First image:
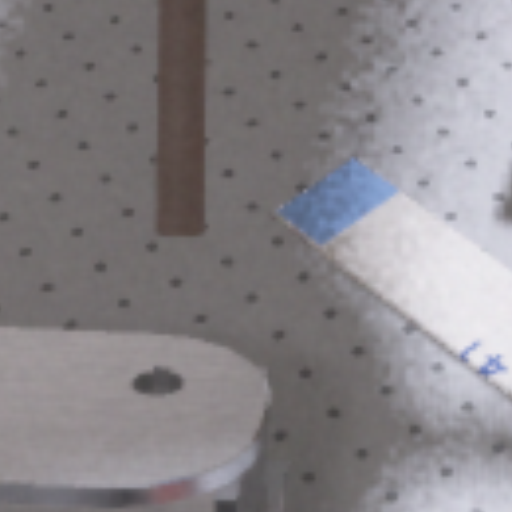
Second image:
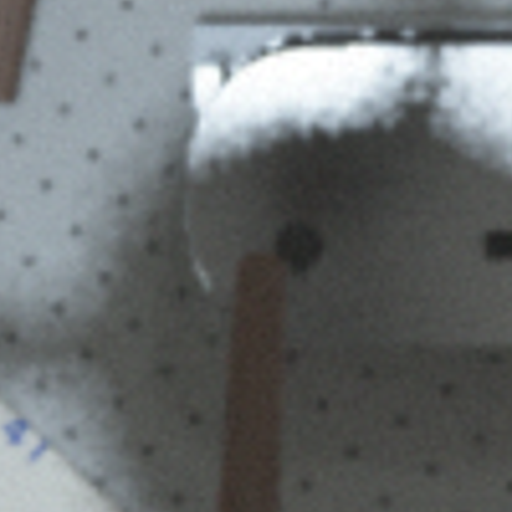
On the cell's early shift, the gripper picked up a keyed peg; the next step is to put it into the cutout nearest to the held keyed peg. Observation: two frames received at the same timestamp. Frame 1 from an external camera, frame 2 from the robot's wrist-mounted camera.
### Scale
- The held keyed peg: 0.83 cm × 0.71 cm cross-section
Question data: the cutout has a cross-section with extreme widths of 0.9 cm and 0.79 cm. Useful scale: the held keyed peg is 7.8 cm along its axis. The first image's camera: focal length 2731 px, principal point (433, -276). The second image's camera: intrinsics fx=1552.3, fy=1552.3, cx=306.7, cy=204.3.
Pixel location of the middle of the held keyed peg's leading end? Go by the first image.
(180, 233)
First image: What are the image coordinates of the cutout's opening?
(157, 383)
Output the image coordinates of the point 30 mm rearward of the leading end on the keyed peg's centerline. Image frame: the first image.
(182, 27)
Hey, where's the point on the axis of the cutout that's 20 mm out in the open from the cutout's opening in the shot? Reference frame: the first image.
(157, 259)
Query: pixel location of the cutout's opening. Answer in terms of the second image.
(298, 246)
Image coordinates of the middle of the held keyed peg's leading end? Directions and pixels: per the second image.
(260, 272)
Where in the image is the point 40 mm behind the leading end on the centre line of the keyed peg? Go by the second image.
(251, 466)
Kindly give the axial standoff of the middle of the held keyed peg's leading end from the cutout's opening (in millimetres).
26 mm
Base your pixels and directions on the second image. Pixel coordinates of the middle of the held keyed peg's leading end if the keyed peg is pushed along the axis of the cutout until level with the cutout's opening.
(273, 226)
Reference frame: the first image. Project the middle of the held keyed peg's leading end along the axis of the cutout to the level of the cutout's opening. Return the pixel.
(180, 394)
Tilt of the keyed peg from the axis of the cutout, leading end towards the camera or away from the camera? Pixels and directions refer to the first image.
towards
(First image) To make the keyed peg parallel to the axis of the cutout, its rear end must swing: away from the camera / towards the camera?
towards
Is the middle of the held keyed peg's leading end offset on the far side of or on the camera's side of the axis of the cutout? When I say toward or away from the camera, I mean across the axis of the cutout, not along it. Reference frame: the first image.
camera's side
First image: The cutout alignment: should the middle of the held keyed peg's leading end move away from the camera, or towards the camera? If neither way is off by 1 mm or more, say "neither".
away
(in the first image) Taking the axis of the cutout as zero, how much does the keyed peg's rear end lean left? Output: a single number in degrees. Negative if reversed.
-0.8
